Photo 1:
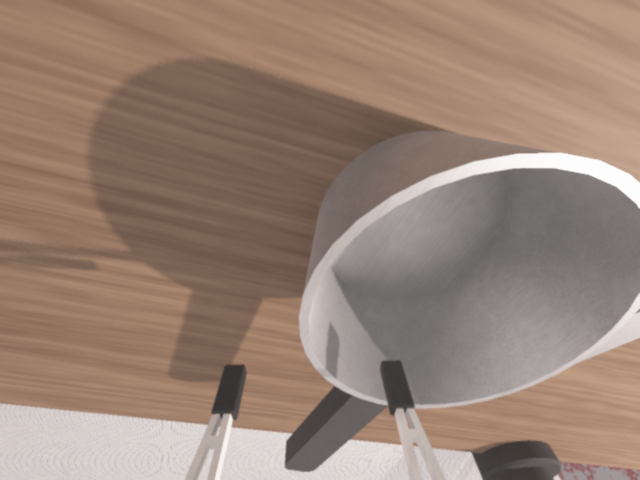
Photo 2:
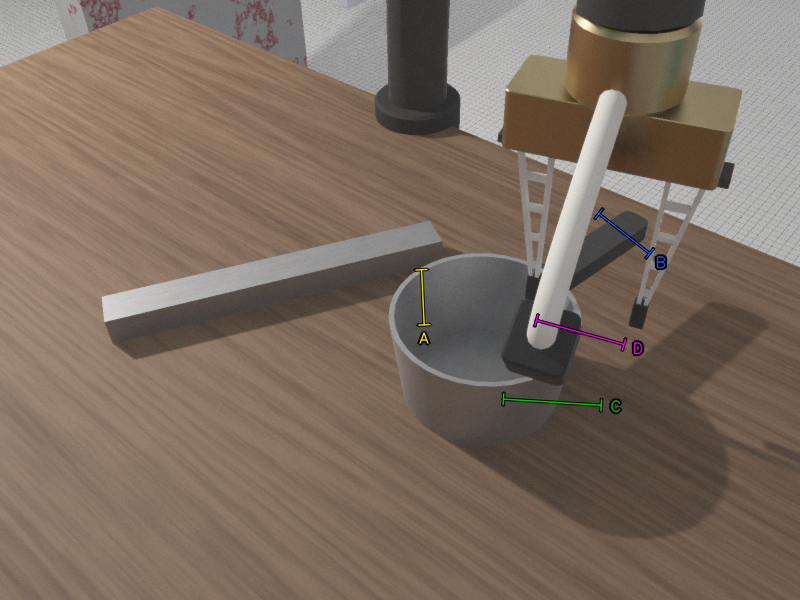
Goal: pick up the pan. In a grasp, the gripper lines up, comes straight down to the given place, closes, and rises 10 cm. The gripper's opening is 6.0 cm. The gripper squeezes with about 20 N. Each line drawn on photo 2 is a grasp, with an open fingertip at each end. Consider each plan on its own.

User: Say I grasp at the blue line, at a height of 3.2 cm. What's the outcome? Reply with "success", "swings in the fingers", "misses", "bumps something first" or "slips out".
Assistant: misses

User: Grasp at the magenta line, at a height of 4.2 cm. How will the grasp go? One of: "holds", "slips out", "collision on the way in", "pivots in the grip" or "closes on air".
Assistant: pivots in the grip
